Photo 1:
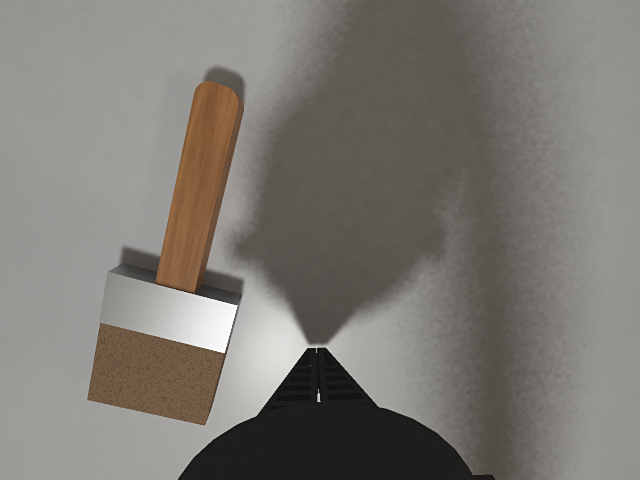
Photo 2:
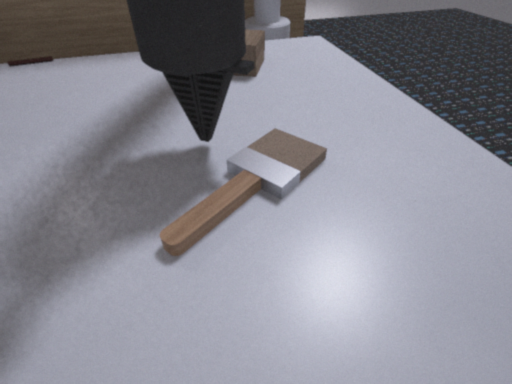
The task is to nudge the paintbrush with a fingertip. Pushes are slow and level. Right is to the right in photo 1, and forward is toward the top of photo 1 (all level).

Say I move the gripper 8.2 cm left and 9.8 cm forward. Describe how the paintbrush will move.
It slides, and turns counterclockwise by about 30° (seen from above).
